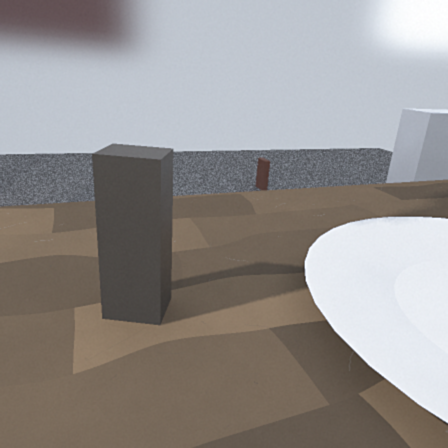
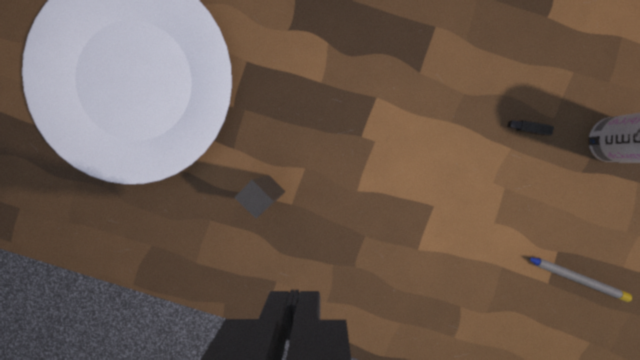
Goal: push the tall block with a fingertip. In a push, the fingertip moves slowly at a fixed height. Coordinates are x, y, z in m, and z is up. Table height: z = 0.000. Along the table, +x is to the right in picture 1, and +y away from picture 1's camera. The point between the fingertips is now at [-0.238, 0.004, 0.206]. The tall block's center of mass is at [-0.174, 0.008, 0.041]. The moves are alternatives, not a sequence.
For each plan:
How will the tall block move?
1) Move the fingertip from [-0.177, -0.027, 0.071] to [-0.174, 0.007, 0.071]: It starts to tip over.
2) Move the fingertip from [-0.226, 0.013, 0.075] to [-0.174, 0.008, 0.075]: It starts to tip over.
